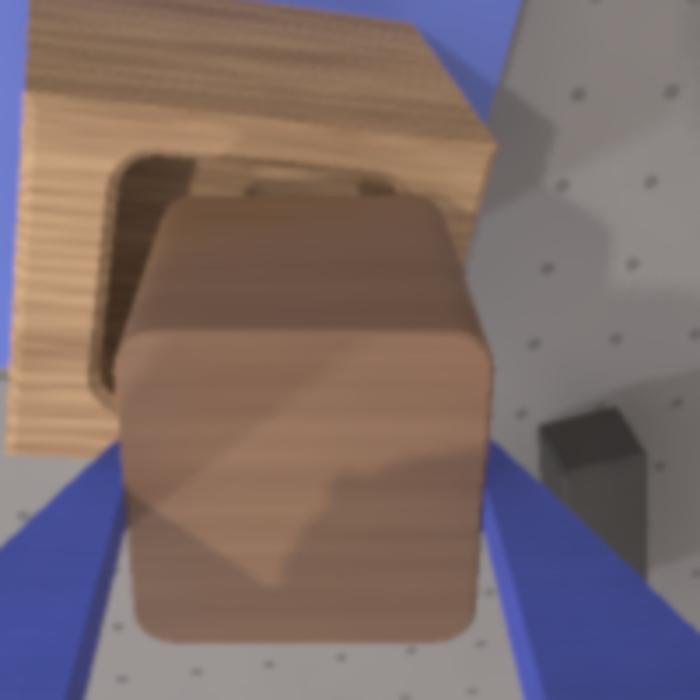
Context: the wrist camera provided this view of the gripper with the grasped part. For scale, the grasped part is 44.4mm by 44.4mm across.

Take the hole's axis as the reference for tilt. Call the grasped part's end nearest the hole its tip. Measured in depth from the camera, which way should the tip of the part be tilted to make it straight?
Toward the camera
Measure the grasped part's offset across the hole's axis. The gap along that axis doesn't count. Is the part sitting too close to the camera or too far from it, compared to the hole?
Too far
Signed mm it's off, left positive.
-7.6 mm
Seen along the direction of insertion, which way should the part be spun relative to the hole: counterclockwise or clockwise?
It should be spun clockwise.
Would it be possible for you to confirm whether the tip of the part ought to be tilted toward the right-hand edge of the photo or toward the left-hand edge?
It ought to be tilted toward the left-hand edge.
